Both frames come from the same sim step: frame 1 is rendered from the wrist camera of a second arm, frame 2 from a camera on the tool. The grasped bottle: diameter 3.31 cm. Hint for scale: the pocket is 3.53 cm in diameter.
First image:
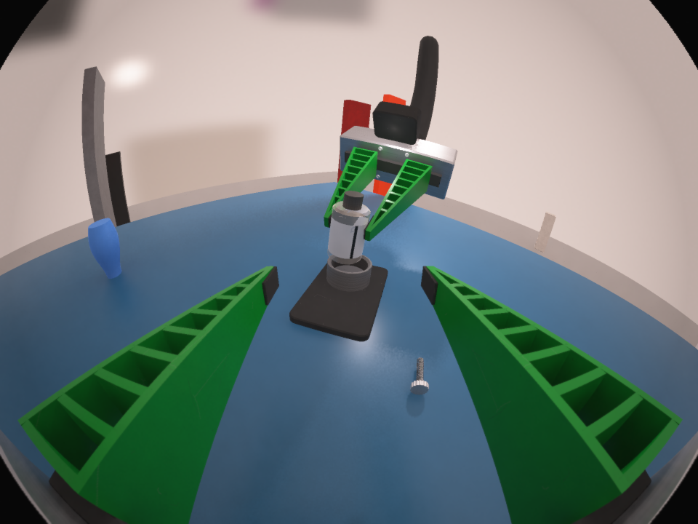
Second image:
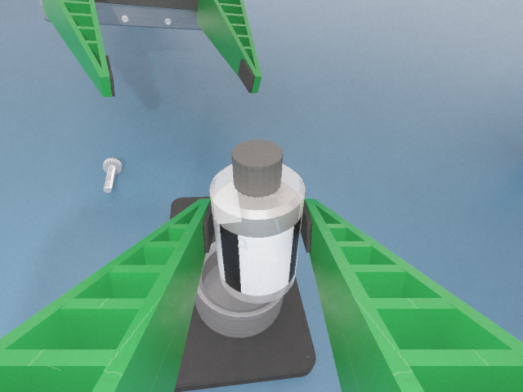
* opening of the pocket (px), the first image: (349, 261)
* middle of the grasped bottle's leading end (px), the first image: (344, 255)
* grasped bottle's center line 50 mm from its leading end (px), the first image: (351, 207)
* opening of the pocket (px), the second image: (241, 271)
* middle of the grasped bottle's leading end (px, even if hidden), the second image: (257, 272)
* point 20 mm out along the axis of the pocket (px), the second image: (243, 243)
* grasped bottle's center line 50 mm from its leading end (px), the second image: (257, 182)
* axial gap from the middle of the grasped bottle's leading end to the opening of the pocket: 3.1 mm
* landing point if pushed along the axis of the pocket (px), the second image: (256, 276)
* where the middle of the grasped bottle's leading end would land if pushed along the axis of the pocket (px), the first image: (344, 258)

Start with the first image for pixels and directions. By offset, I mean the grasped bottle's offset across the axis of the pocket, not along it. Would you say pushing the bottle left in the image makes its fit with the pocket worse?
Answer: Yes

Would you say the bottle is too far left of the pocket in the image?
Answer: Yes

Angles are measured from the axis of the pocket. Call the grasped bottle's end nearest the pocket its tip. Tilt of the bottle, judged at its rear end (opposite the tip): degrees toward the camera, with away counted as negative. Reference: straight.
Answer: 5°

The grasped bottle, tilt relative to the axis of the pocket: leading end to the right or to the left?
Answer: left

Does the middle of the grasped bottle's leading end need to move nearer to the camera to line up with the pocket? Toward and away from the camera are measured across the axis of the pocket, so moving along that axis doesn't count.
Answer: yes

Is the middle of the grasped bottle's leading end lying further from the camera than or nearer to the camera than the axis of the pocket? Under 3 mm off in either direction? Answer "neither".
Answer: further

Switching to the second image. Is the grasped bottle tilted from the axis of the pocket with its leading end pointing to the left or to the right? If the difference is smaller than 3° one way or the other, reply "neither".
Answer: right

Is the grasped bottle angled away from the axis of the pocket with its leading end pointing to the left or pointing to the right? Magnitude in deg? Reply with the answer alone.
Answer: right, 5°
